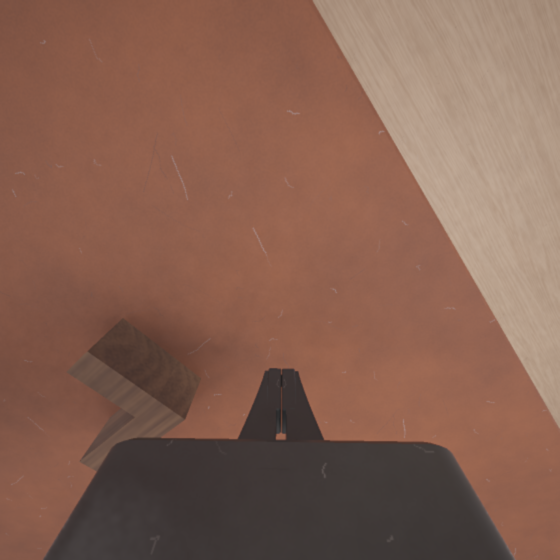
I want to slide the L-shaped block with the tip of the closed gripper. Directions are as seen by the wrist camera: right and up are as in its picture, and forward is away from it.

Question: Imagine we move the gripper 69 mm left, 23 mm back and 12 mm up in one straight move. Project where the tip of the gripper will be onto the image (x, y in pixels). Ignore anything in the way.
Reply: (120, 372)

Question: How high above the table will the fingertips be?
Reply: 41 mm

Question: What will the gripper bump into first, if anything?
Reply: Nothing
